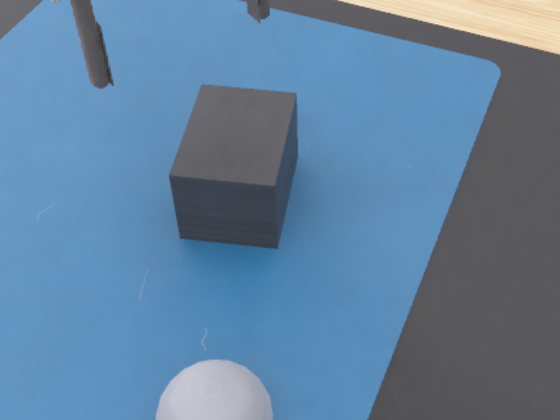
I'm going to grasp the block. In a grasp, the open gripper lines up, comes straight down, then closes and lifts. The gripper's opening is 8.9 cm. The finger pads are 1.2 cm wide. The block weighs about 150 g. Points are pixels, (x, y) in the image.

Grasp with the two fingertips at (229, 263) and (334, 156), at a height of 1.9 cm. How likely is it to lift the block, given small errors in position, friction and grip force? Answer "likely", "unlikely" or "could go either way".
unlikely
